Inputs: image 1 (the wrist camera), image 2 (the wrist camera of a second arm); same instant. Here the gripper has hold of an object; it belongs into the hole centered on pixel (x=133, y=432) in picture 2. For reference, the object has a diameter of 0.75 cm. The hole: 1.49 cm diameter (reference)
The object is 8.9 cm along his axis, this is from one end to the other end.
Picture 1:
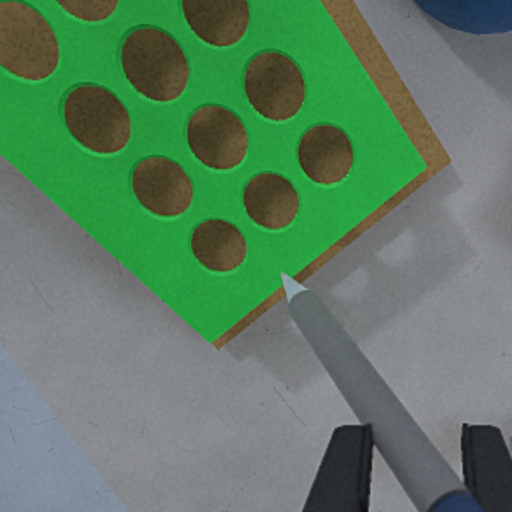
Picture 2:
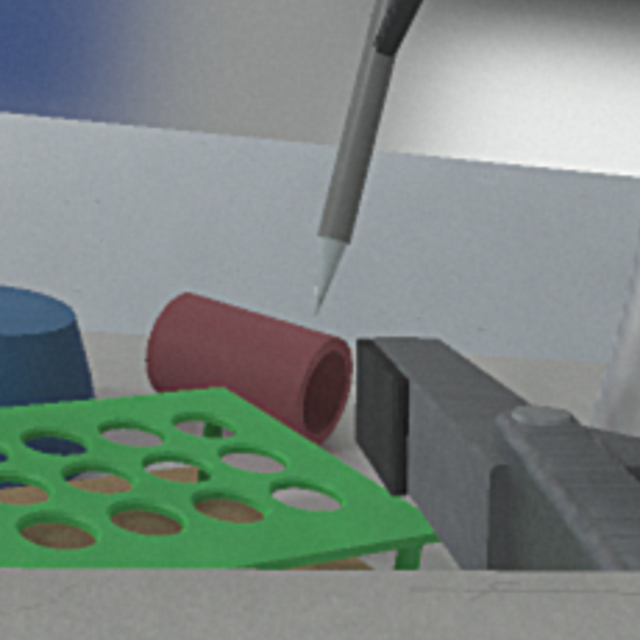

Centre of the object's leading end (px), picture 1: (282, 273)
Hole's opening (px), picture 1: (274, 87)
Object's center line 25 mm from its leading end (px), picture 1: (317, 323)
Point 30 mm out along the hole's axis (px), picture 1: (273, 93)
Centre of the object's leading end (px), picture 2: (314, 315)
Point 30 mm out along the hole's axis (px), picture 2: (147, 305)
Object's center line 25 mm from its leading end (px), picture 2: (342, 205)
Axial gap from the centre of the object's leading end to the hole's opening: 33.6 mm
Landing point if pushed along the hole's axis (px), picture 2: (295, 460)
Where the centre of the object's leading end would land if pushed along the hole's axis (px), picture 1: (281, 236)
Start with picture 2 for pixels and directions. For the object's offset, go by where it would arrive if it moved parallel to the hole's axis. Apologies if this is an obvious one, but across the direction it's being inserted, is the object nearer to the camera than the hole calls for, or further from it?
nearer
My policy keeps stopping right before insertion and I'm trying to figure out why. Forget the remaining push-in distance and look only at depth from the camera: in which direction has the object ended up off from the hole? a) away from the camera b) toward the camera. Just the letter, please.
b
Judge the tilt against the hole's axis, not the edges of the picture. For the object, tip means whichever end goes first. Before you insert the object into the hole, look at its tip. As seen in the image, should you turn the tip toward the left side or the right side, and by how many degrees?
The right side, 7 degrees
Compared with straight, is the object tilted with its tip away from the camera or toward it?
It's tilted with its tip toward the camera.
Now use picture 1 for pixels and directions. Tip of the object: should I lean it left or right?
Right.
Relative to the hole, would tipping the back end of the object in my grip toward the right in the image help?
No
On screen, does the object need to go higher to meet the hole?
Yes
